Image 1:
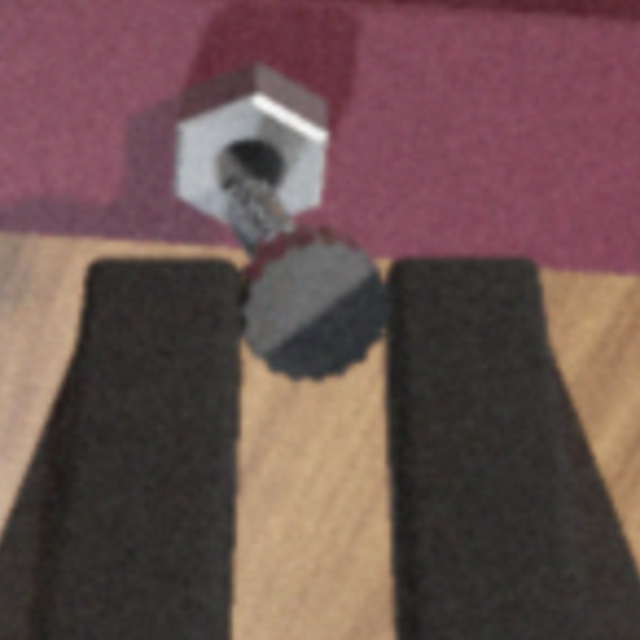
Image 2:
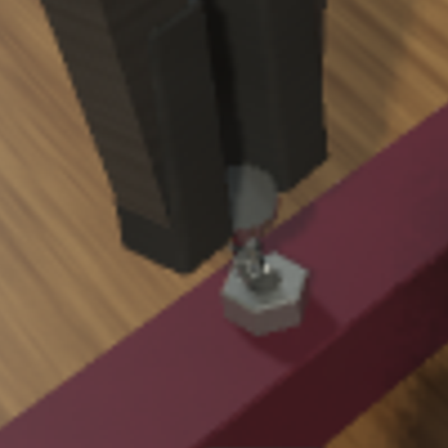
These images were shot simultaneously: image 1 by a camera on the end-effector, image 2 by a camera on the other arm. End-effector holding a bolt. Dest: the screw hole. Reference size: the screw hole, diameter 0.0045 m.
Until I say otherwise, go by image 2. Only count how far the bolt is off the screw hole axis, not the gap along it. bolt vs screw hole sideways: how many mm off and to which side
1.8 mm, left
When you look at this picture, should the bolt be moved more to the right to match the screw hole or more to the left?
right
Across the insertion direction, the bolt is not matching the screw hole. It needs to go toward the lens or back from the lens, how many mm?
Toward the lens, 1.8 mm.
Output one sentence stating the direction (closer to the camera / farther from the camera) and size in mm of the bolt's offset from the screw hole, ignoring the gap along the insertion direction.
The bolt is 1.8 mm farther from the camera.
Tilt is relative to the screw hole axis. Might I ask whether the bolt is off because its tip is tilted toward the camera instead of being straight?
No
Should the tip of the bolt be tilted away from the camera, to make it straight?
No
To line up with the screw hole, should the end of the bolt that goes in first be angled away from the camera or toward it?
toward
